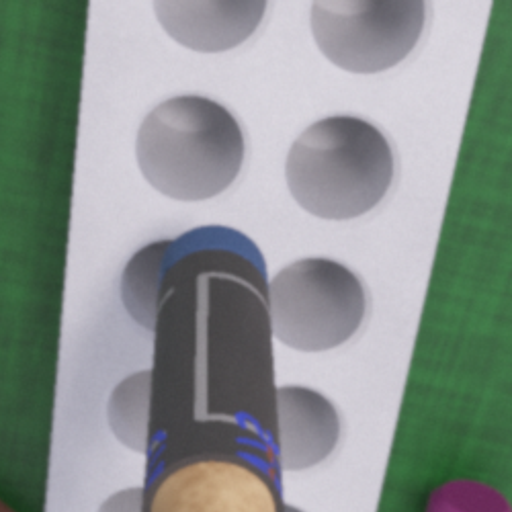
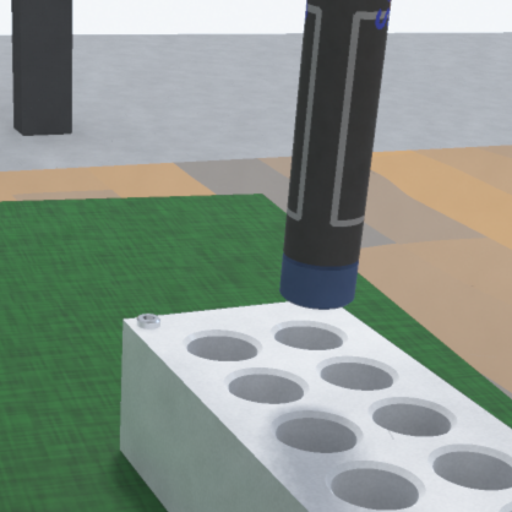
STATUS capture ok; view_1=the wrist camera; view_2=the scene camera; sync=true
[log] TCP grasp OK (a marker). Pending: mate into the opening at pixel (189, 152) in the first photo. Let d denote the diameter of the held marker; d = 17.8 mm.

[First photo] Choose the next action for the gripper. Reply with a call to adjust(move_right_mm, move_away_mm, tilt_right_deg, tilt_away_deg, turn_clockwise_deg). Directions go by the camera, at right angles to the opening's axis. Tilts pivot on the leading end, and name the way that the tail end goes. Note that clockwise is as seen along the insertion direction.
adjust(-4.5, -10.9, 0, 0, 0)
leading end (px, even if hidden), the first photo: (213, 273)
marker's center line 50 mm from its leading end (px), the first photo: (213, 422)
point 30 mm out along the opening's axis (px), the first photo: (186, 216)
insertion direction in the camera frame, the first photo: [0.00, -0.55, 0.84]
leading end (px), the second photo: (316, 297)
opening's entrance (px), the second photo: (266, 385)
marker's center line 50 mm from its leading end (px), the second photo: (340, 79)
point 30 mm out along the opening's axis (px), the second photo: (276, 271)
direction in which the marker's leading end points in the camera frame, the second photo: [-0.06, 0.87, 0.48]
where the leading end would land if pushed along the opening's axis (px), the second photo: (305, 399)
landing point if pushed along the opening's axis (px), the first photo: (213, 212)
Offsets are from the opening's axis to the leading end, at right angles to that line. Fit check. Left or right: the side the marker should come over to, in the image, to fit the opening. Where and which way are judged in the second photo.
Left
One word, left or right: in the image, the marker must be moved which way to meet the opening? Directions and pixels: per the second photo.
left
